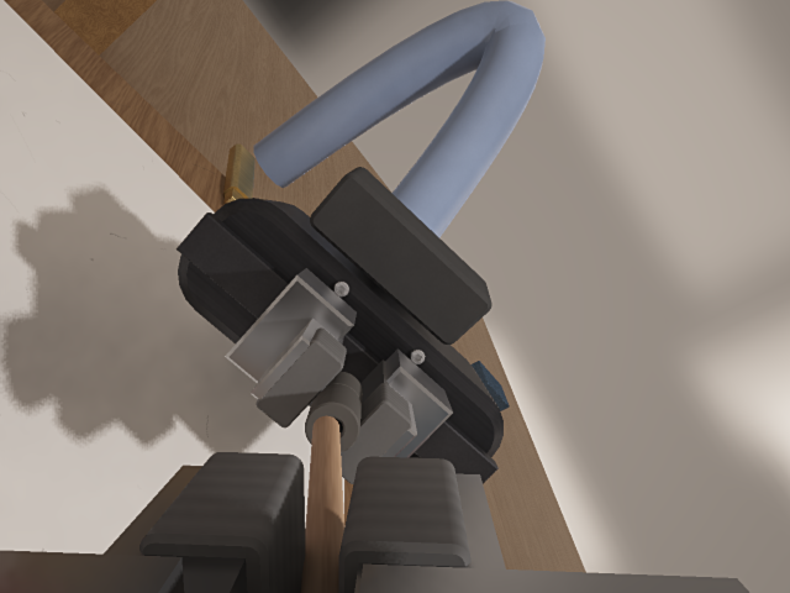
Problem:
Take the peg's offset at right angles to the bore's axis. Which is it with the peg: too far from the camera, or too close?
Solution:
Too close to the camera, 11 mm.
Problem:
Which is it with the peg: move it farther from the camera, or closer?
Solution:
Move it farther from the camera, 11 mm.
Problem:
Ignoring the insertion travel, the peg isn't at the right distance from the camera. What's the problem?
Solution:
It's too close to the camera.
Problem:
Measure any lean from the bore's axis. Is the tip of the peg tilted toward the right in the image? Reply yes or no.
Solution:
no
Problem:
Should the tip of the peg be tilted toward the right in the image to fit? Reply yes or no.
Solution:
yes
